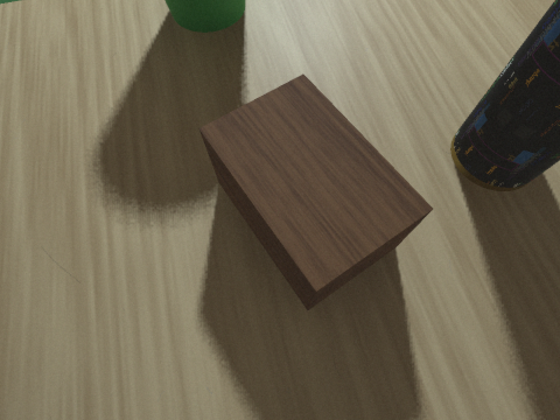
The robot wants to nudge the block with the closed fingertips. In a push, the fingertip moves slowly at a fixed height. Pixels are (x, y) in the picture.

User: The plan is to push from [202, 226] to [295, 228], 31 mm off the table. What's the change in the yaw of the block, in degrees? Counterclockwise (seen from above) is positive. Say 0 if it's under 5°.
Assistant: 17
